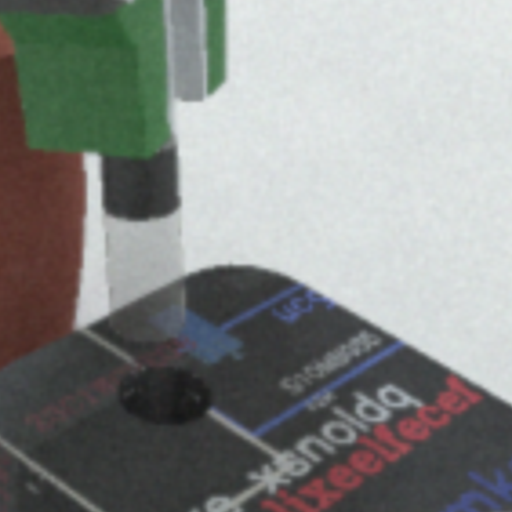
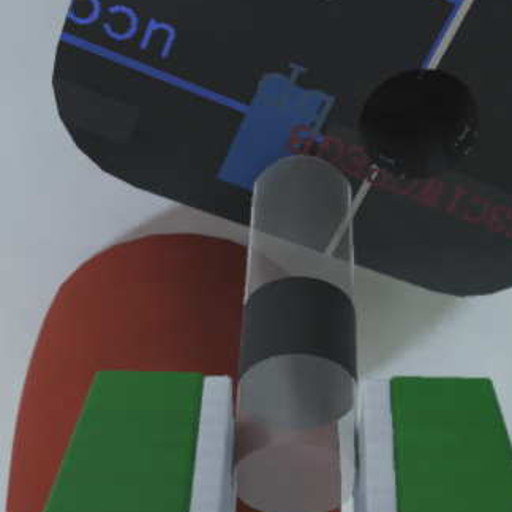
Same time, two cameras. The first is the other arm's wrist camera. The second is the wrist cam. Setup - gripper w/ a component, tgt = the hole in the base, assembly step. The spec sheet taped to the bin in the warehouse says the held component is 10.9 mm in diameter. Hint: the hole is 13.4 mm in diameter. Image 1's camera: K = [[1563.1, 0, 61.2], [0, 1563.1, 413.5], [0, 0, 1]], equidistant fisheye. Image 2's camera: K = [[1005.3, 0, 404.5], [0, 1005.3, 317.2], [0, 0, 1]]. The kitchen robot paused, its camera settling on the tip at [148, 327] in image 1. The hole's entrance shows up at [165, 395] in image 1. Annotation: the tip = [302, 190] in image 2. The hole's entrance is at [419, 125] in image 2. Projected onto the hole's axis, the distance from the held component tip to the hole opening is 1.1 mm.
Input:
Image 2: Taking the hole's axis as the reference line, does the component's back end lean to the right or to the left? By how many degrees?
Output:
Left, 7°
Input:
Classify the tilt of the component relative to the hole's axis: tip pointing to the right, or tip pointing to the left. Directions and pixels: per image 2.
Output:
Right
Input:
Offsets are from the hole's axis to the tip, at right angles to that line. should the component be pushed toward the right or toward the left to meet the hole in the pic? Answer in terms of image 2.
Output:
toward the right
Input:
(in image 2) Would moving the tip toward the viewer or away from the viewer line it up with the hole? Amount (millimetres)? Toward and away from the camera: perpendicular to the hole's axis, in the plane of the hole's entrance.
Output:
Toward, 4 mm
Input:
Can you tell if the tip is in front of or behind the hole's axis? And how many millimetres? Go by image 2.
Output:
Behind, 4 mm
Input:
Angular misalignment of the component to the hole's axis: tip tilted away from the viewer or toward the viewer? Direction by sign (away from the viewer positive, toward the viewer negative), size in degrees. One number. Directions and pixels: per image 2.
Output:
-8
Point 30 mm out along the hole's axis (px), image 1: [184, 209]
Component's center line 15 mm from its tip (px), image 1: [143, 233]
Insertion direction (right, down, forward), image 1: [-0.04, 0.78, 0.62]
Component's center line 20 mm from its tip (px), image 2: [299, 321]
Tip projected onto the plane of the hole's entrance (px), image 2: [302, 185]
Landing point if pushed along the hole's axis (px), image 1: [147, 333]
